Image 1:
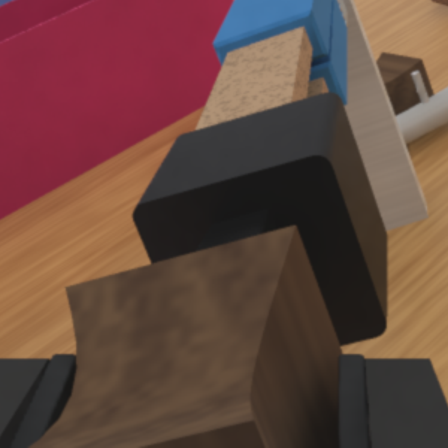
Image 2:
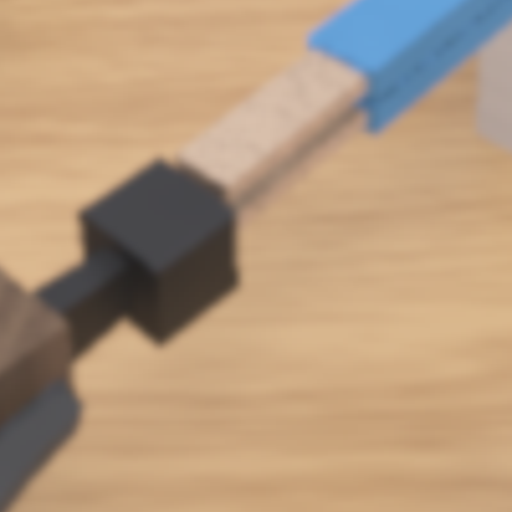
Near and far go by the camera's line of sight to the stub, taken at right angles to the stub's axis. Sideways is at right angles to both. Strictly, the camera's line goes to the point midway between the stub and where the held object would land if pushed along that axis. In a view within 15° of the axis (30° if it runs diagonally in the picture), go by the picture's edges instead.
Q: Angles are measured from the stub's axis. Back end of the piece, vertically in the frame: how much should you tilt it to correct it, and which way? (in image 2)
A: 3°, down
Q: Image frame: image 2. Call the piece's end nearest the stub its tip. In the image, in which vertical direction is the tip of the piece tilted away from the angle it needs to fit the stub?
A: Down
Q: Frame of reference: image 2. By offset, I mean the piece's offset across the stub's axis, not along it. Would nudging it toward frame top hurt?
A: No
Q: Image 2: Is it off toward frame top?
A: No
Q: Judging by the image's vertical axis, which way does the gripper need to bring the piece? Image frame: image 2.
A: Up
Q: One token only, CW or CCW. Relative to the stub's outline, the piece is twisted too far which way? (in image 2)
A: CW
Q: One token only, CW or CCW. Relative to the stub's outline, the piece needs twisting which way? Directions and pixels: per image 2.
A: CCW
